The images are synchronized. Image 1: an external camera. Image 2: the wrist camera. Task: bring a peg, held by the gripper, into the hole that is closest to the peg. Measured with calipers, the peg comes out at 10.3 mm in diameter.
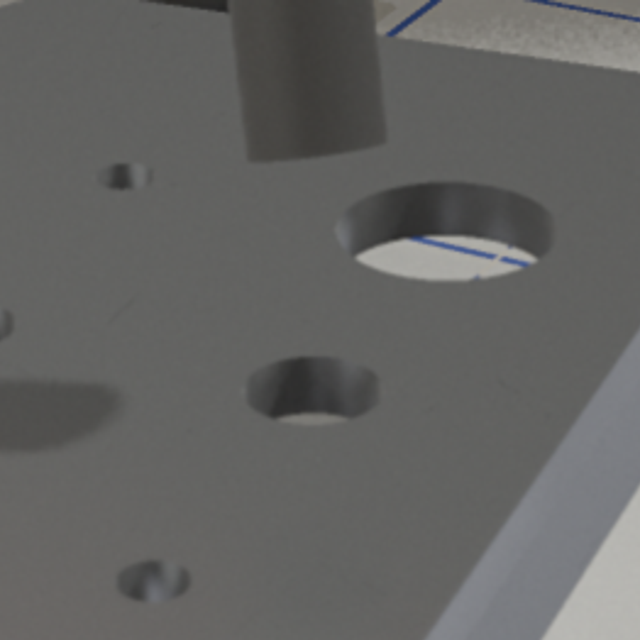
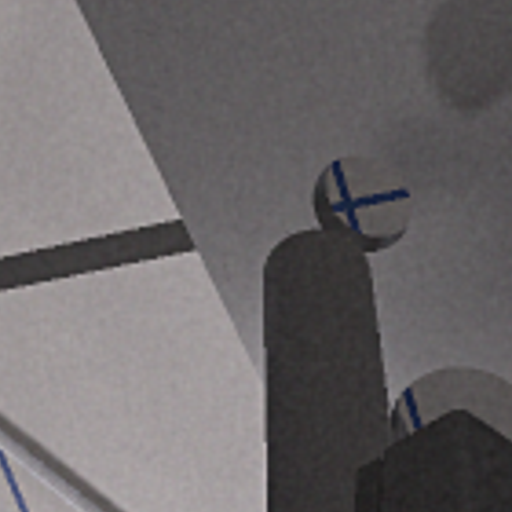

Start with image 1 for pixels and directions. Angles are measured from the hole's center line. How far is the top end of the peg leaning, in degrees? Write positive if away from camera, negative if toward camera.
+19°

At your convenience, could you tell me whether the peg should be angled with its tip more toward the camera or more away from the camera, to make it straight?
Away

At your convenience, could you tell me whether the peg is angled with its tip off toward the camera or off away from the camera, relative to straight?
Toward

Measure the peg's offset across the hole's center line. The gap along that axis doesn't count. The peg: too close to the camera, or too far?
Too far

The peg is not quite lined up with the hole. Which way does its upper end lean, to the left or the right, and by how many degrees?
To the left, 7°

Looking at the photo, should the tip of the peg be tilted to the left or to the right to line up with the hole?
To the left.
